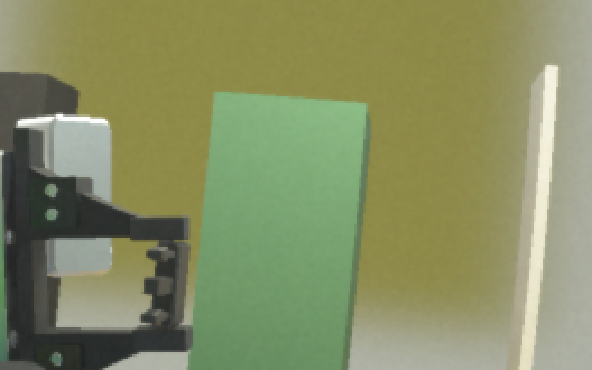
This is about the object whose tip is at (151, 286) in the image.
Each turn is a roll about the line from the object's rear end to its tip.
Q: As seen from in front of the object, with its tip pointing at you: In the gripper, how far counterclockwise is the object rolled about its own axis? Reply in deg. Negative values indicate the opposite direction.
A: -7
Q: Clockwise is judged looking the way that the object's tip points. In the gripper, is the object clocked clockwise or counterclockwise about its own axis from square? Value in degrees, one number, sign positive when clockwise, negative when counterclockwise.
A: -7
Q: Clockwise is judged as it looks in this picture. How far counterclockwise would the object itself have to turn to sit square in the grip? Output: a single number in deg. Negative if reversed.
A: 7
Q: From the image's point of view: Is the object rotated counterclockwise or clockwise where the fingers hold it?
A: Clockwise
